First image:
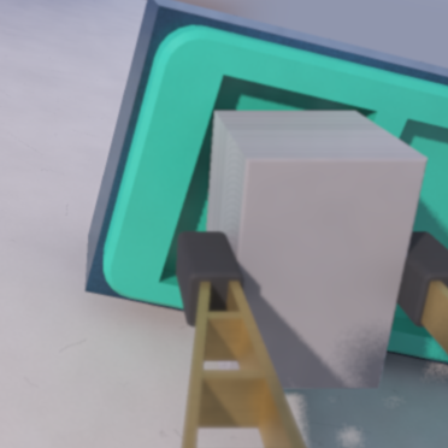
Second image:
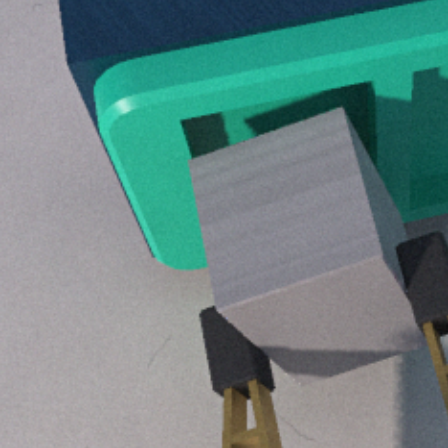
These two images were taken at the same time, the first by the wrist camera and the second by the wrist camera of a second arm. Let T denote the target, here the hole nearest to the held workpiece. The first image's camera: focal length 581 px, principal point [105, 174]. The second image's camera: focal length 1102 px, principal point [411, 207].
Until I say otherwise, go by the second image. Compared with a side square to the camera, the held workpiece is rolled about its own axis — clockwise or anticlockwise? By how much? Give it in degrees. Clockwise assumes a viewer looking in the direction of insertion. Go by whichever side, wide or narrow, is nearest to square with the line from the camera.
anticlockwise, 10.7°
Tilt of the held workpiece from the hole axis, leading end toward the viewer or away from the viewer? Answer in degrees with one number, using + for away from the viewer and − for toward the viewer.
0.0
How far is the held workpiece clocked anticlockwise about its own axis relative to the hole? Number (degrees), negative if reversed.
13.3
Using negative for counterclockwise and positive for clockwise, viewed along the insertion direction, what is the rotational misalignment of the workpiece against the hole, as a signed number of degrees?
-13.3°
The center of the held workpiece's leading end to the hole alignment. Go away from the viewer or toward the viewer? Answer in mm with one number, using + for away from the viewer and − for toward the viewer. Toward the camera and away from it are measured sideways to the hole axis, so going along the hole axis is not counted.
-0.4
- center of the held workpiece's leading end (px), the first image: [272, 211]
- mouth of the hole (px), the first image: [261, 201]
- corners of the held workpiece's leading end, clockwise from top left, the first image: [214, 110], [354, 110], [323, 299], [201, 299]
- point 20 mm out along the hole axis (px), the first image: [286, 242]
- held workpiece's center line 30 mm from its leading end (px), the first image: [317, 281]
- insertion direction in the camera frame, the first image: [0.00, -0.36, 0.93]
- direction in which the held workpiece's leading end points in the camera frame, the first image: [0.00, -0.36, 0.93]
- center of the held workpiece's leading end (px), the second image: [303, 188]
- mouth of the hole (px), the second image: [291, 174]
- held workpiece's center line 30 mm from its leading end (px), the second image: [336, 325]
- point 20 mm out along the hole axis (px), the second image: [311, 262]
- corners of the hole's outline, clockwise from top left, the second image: [179, 120], [375, 79], [379, 217], [221, 252]
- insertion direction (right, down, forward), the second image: [-0.25, -0.85, 0.46]
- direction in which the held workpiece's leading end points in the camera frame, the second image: [-0.25, -0.85, 0.46]
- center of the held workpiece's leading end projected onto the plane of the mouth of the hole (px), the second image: [299, 173]
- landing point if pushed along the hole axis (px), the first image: [268, 204]
